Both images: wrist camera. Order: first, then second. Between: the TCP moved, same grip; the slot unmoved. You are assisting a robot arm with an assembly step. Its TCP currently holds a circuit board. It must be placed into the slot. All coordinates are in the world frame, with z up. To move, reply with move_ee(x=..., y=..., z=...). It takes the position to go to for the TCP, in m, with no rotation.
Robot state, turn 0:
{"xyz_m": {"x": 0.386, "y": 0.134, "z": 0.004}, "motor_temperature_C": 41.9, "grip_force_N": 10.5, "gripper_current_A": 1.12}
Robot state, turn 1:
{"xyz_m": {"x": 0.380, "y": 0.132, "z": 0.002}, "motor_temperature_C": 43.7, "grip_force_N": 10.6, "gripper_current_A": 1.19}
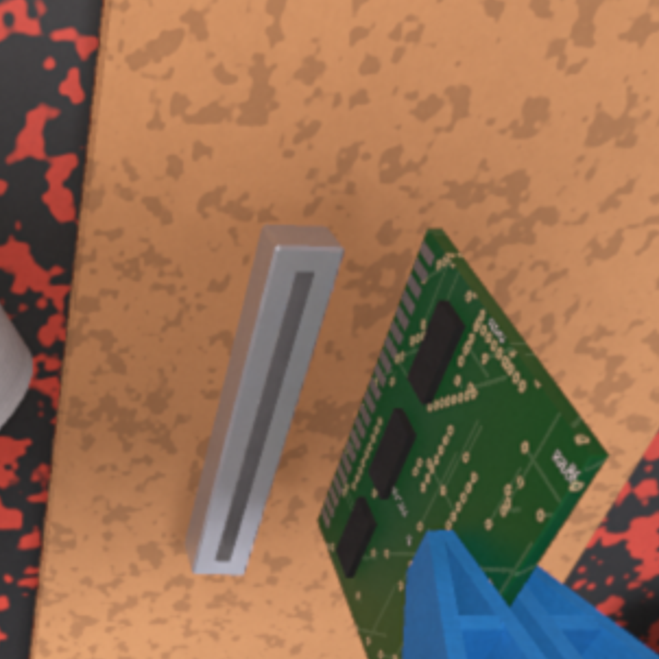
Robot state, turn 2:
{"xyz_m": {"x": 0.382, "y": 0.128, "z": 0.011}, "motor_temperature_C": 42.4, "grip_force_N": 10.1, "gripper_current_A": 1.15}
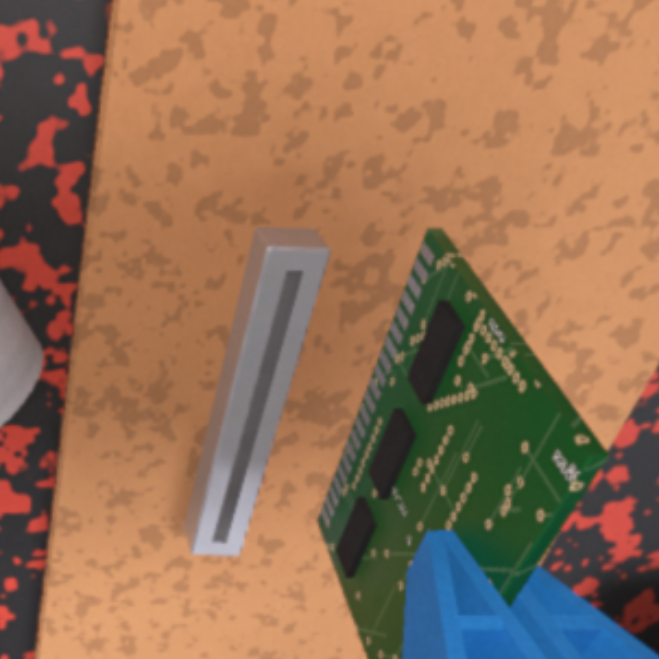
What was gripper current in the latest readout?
1.15 A

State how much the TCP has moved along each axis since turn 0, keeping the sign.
{"x": -0.004, "y": -0.006, "z": 0.007}

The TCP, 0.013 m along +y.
move_ee(x=0.382, y=0.141, z=0.011)
